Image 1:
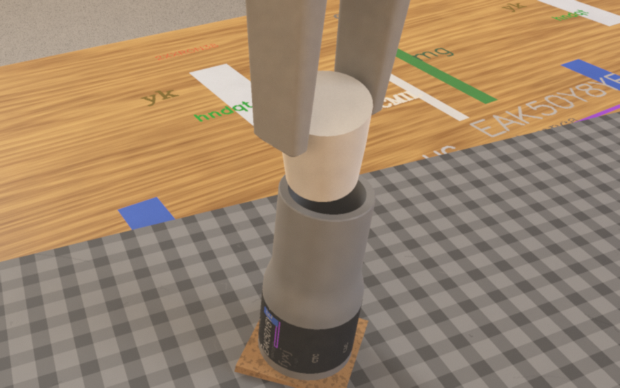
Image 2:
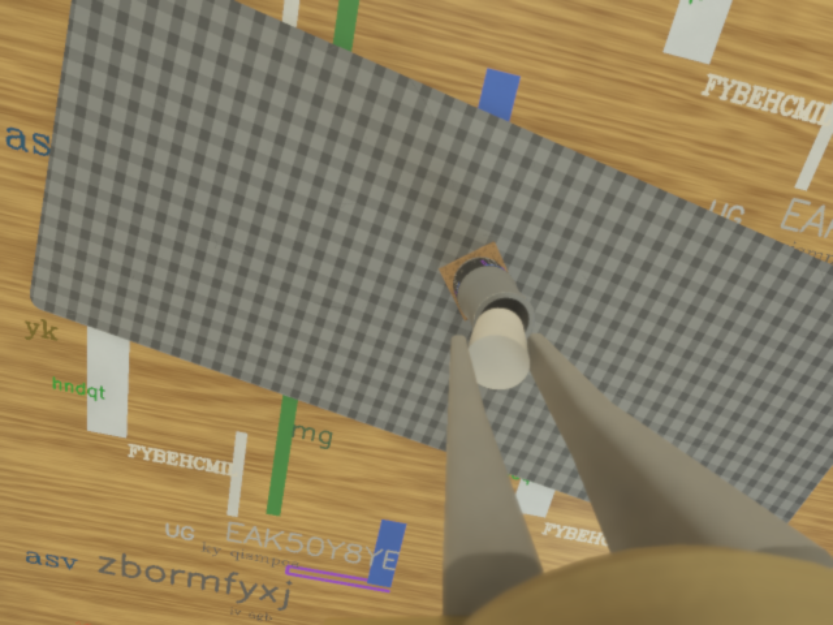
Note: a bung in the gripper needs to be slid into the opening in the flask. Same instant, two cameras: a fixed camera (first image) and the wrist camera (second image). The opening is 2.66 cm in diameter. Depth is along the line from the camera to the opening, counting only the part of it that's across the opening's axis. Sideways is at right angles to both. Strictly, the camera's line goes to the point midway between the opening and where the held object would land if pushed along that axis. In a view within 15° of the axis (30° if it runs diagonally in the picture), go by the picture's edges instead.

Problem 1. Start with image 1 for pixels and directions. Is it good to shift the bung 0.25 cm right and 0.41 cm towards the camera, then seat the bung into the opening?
Not yet. That move goes the wrong way. Swing the bung's tail end 4 degrees right and 15 degrees away from the camera, pivoting on its leading end. Move the bung 0.25 cm right and 0.41 cm away from the camera. Then slide it straight in.
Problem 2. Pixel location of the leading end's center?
x=322, y=173
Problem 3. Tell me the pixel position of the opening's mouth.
x=327, y=190
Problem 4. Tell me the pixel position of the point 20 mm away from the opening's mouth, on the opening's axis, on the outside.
x=334, y=139
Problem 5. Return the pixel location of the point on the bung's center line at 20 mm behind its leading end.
x=323, y=129
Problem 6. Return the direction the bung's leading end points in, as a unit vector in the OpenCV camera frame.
[-0.01, 0.64, 0.77]
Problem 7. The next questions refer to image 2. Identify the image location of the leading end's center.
x=498, y=329
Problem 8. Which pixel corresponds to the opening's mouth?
x=504, y=321
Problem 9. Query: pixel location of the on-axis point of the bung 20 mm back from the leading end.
x=497, y=350
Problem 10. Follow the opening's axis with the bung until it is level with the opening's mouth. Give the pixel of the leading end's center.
x=495, y=322
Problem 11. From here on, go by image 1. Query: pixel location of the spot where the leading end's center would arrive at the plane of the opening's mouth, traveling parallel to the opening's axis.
x=318, y=196
